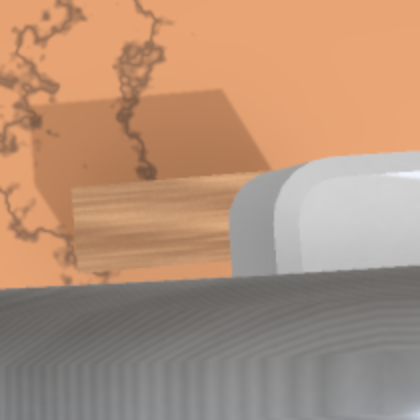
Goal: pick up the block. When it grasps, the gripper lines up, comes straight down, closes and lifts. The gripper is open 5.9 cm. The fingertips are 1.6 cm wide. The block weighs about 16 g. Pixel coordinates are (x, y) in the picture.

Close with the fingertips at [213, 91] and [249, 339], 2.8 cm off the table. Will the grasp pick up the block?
No
